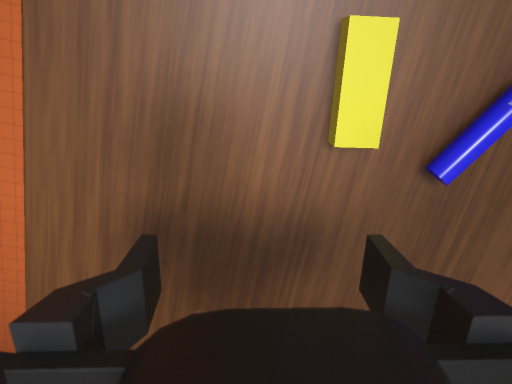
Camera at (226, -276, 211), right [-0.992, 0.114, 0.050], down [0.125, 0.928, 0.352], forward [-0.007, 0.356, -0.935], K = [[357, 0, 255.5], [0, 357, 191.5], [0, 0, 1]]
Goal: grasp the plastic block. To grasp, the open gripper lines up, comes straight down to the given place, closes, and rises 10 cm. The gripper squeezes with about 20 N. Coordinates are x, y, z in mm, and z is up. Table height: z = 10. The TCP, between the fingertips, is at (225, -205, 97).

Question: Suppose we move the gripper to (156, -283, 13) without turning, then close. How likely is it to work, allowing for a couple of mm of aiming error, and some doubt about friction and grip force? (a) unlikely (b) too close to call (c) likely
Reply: c

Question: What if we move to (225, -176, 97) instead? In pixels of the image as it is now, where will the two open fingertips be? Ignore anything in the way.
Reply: (175, 328) and (363, 325)

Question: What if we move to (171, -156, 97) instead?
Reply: (315, 349) and (490, 346)
